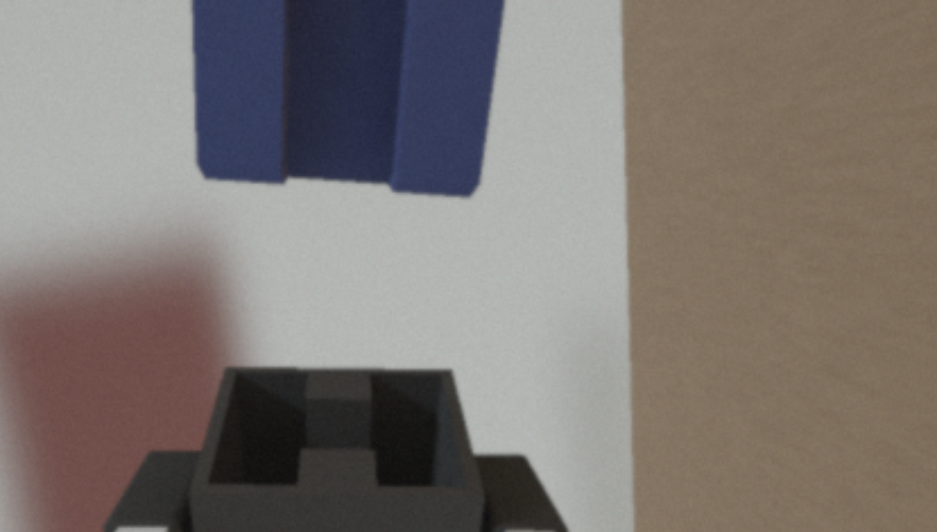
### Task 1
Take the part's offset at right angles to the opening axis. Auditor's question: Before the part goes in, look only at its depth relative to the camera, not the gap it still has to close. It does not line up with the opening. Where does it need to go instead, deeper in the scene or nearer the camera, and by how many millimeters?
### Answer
Nearer the camera, 4.8 mm
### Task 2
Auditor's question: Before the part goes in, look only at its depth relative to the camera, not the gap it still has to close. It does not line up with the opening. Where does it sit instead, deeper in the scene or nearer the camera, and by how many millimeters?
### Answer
Deeper in the scene, 4.8 mm
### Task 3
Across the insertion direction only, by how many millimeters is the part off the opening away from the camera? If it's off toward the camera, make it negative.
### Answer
+4.8 mm
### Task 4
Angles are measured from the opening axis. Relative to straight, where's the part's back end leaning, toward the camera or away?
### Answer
It's leaning away from the camera.
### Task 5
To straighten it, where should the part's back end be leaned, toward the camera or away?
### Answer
It should be leaned toward the camera.
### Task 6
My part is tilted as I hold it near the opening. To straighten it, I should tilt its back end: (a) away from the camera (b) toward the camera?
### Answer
b
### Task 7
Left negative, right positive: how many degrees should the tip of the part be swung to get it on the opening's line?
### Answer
3°
